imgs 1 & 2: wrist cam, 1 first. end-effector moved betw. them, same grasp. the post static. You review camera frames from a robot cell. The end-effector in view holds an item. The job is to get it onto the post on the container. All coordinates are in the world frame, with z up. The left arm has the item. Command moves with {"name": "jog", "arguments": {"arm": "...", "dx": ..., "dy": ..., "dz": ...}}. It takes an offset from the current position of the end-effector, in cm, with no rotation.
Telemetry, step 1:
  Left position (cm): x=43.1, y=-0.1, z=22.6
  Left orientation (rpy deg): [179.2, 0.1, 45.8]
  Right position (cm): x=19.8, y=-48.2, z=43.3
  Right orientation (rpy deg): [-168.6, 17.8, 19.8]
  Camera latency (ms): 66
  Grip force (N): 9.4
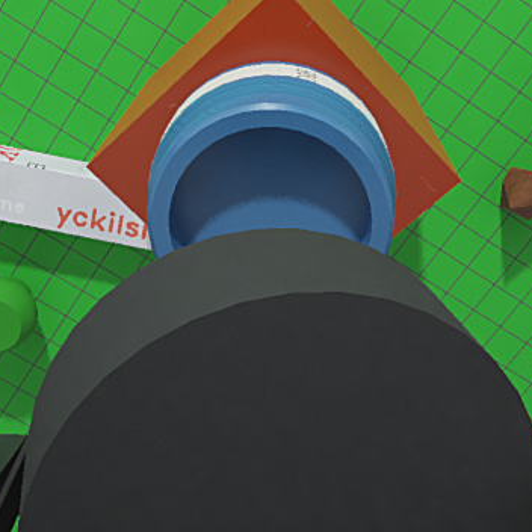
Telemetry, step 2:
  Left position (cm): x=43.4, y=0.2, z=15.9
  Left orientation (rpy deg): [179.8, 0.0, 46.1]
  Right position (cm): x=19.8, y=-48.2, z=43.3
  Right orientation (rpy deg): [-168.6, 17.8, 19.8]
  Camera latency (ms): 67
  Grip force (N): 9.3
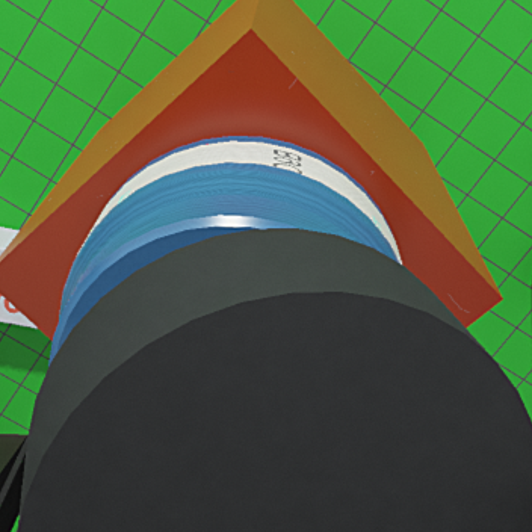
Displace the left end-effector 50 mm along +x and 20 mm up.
{"name": "jog", "arguments": {"arm": "left", "dx": 5.0, "dy": 0.0, "dz": 2.0}}
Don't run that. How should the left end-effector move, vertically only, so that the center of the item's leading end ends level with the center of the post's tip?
{"name": "jog", "arguments": {"arm": "left", "dx": 0.0, "dy": 0.0, "dz": -1.4}}
